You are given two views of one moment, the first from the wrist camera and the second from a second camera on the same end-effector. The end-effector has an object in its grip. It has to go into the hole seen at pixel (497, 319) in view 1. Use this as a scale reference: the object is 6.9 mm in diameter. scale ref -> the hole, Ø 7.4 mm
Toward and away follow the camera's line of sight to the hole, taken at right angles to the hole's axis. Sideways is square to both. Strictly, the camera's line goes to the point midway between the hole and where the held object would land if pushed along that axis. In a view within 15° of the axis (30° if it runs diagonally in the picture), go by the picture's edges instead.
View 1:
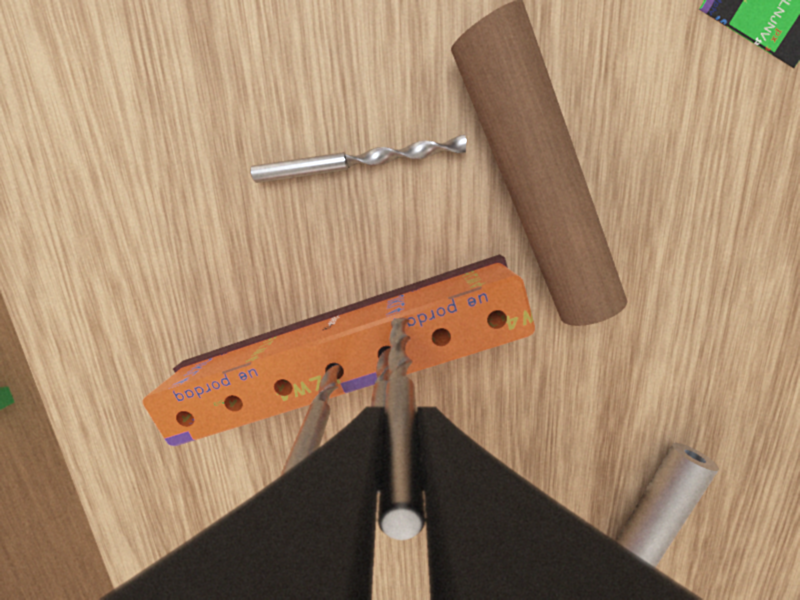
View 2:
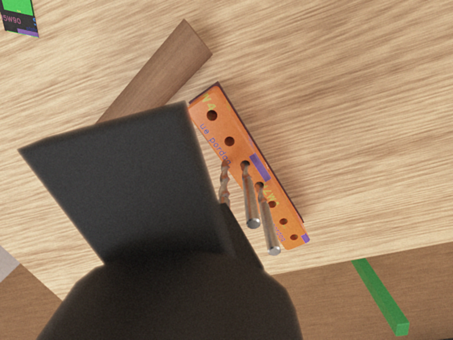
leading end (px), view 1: [400, 321]
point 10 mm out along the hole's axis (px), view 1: [504, 328]
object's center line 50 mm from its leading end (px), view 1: [400, 391]
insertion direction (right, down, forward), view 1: [0.00, -0.29, 0.96]
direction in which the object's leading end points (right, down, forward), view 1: [0.00, -0.29, 0.96]
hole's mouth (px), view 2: [211, 115]
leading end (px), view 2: [225, 163]
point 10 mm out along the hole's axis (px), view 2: [210, 119]
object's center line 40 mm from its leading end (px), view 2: [224, 193]
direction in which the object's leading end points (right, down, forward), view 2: [0.01, -0.47, 0.88]
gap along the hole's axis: 1.2 mm
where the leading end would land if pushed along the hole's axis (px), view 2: [225, 162]
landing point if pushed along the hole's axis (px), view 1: [400, 320]

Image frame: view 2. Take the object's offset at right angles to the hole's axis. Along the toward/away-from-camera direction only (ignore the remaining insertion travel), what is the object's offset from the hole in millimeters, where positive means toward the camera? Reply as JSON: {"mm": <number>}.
{"mm": -32.8}

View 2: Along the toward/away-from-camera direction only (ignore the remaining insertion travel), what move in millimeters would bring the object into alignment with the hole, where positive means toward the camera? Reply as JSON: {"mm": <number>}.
{"mm": 32.8}

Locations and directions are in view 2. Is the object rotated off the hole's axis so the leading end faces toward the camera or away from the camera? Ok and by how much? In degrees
0°

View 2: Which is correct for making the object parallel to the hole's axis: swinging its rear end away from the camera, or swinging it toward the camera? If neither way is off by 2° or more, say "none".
none

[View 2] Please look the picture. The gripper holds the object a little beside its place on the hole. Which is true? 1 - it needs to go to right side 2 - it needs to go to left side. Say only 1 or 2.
2

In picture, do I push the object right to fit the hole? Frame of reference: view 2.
No

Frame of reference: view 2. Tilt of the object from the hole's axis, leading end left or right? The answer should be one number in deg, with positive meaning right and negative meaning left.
0
